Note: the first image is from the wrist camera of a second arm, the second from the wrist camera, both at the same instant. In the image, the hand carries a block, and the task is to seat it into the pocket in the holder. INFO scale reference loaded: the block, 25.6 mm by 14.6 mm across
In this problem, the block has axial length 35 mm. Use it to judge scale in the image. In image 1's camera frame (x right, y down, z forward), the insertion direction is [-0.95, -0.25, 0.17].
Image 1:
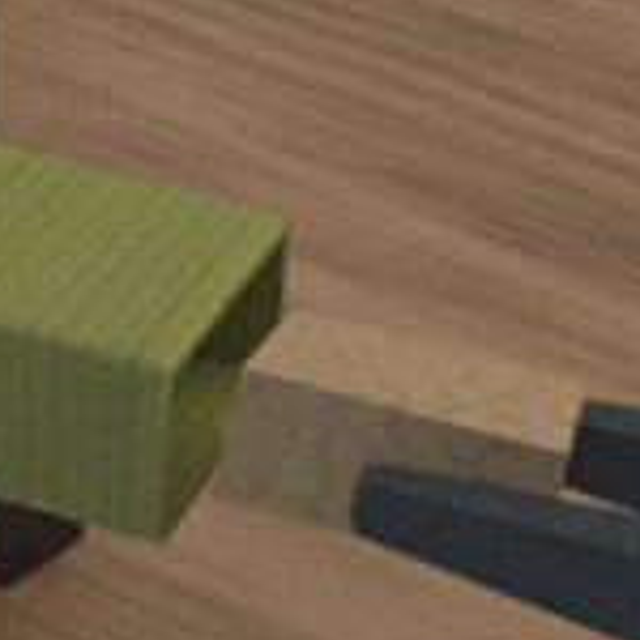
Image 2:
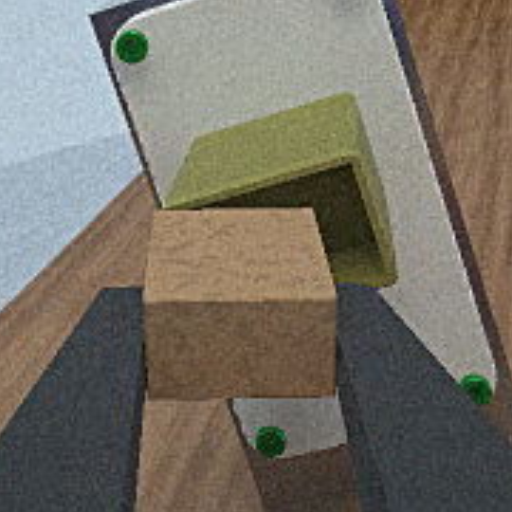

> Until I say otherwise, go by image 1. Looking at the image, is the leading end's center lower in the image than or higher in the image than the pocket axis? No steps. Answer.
Lower
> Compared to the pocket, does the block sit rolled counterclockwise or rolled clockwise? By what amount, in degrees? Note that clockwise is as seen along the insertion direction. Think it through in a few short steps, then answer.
Across its leading end, its midline runs from [241, 459] to [268, 334]
Matched to the pocket, that would run from [247, 450] to [263, 343]
So it's rolled about 18° clockwise
So: Clockwise, 18°
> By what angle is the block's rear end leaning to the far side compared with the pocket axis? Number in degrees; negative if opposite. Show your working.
If it were straight, the block would be seen about 74° from end-on
It's seen about 81° from end-on
Its rear end leans 81 - 74 = 7° to the far side, so its leading end points to the near side
So: 7
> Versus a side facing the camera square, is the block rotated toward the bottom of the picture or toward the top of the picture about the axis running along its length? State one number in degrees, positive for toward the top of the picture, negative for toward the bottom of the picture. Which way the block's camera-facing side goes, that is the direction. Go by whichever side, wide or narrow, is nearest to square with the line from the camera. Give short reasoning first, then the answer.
Across its leading end, its midline runs from [241, 459] to [268, 334]
Square to the camera, that would run from [237, 463] to [273, 332]
So it's rolled about 19° toward the bottom of the picture
So: -19
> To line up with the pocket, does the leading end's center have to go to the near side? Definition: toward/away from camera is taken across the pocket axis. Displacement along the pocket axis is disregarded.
No
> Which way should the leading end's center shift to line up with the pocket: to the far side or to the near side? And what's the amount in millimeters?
Far side, 7.0 mm
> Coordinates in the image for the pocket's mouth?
[228, 377]
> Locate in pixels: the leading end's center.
[255, 397]
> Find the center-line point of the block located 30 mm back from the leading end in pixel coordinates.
[521, 468]
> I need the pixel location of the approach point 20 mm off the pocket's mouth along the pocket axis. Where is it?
[396, 423]
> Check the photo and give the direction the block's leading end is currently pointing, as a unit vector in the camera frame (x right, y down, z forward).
[-0.97, -0.25, 0.06]
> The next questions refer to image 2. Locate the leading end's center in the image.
[233, 251]
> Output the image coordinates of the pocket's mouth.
[278, 246]
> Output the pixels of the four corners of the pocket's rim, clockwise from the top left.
[169, 214], [351, 161], [388, 277], [208, 326]
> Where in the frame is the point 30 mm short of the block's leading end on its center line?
[239, 334]
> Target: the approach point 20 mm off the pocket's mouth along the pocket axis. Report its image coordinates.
[272, 292]
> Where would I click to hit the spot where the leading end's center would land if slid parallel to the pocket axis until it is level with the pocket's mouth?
[236, 239]
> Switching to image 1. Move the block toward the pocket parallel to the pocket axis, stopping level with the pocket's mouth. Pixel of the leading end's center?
[208, 384]
